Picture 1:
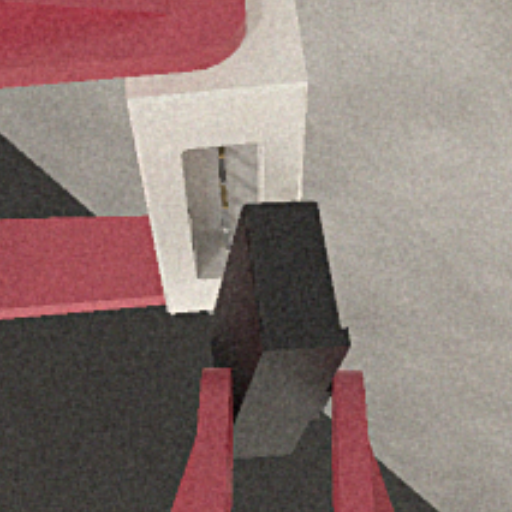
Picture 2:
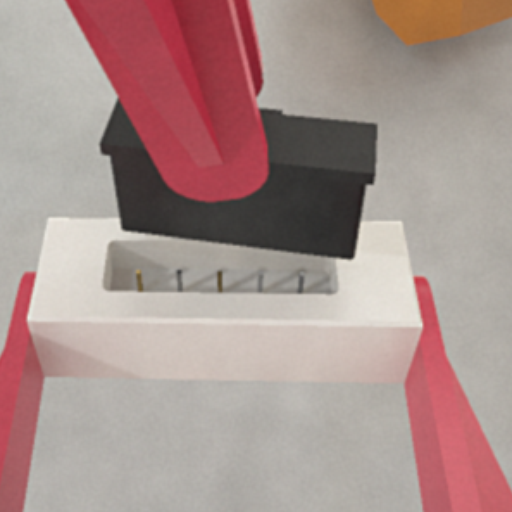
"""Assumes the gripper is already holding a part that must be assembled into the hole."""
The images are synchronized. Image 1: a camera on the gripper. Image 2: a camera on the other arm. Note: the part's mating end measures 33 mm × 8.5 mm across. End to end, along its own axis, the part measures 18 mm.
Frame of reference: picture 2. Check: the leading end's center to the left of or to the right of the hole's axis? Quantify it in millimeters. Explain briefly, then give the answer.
Leading end at (238, 223), hole at (220, 266)
Gap along the axis ≈ 6.0 mm
Pushed straight in, it lands at (238, 249)
Its miss has a component of 17.9 px to the right
Scale that way ≈ 6.83 px/mm
Offset = 17.9 / 6.83 = 2.6 mm
=> 2.6 mm right

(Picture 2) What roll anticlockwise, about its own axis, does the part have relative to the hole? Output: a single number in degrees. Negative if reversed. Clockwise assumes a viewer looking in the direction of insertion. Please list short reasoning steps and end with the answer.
Across its leading end, its midline runs from (127, 209) to (356, 237)
Matched to the hole, that would run from (123, 223) to (355, 223)
So it's rolled about 9° clockwise
=> -9

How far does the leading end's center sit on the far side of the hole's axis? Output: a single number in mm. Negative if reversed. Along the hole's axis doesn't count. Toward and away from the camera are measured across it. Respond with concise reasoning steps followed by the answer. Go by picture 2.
Picture 2: leading end at (238, 223), hole at (220, 266)
Picture 1: leading end at (257, 269), hole at (226, 218)
Let g be the gap along the axis, d the offset away from picture 2's camera, and s the offset to the right in picture 2
s ≈ 2.6 mm
In picture 2 it looks 6.0 mm out along the axis: 0.59 g + 0.81 d - 0.02 s = 6.0
In picture 1 it looks 6.5 mm out along the axis: 0.88 g + 0.01 d + 0.47 s = 6.5
Solving: g = 6.0 mm, d = 3.1 mm
=> 3.1

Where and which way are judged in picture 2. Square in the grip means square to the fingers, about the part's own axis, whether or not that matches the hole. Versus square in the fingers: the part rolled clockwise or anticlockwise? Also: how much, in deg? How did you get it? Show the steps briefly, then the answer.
Across its leading end, its midline runs from (127, 209) to (356, 237)
Square in the fingers, that would run from (123, 224) to (355, 222)
So it's rolled about 10° clockwise
=> 10° clockwise

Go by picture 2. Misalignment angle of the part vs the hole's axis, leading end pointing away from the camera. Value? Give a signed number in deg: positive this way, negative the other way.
-1
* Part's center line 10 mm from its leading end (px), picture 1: (269, 346)
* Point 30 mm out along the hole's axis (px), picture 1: (253, 463)
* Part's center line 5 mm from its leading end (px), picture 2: (238, 199)
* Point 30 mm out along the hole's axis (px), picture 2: (220, 115)
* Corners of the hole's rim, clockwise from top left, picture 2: (108, 239), (333, 242), (339, 294), (101, 291)
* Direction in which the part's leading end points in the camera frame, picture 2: [0.04, 0.73, 0.68]
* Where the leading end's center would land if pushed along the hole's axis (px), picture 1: (252, 226)
